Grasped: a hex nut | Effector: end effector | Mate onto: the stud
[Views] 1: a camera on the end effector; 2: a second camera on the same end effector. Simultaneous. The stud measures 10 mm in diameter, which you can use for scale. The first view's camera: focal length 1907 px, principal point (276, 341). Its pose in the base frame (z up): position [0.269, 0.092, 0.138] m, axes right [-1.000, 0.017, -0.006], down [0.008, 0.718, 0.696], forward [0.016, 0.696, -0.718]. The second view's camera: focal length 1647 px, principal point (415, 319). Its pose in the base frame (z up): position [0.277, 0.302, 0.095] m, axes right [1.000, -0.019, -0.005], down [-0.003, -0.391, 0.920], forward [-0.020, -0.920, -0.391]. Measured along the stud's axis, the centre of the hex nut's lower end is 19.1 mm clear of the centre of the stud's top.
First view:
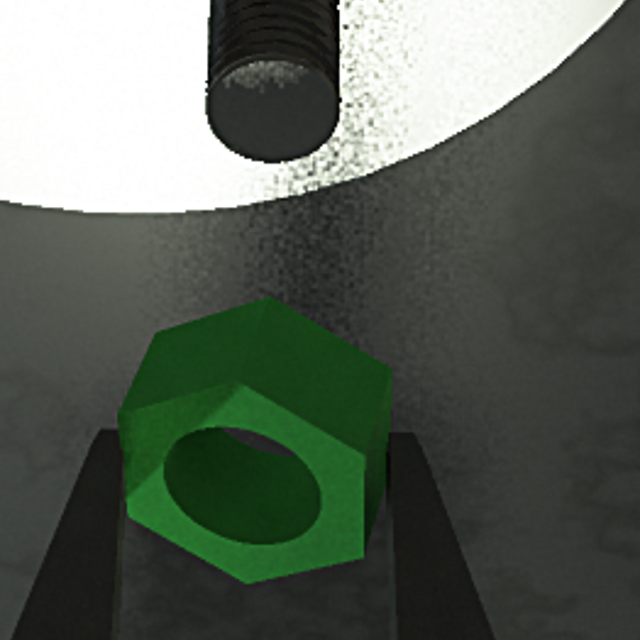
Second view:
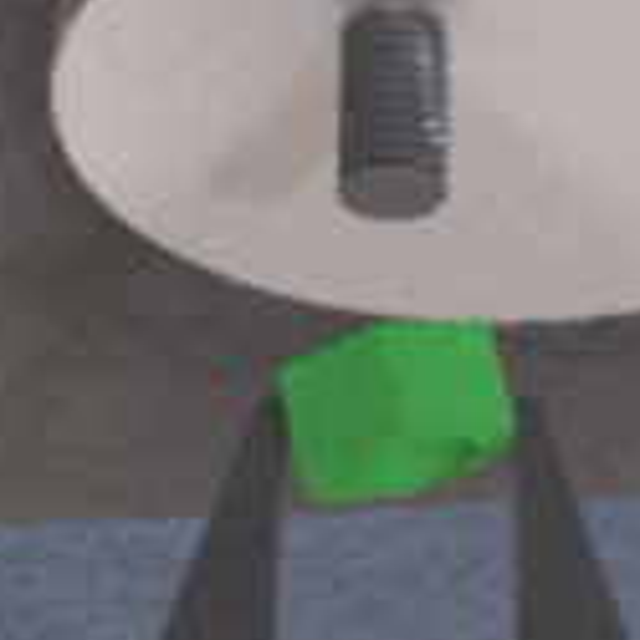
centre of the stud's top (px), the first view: (272, 112)
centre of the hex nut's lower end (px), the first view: (275, 398)
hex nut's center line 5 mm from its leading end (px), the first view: (255, 449)
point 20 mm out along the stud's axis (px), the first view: (270, 305)
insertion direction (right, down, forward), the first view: [0.01, -0.70, 0.72]
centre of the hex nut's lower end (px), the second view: (384, 361)
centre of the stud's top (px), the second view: (392, 198)
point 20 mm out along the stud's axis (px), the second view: (389, 413)
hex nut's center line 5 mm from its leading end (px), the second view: (399, 421)
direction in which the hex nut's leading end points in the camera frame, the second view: [-0.24, -0.91, 0.34]
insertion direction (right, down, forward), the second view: [0.01, -0.92, 0.39]
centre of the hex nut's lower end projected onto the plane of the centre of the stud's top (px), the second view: (386, 146)
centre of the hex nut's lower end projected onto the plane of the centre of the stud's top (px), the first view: (276, 214)
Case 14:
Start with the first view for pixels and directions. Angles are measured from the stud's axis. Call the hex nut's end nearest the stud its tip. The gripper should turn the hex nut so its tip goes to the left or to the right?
So the tip goes to the left.
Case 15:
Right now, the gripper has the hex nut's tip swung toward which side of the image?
Right
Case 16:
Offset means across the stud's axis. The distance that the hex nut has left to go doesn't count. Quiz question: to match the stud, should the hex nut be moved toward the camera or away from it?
Toward it
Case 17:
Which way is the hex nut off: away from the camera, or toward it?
away
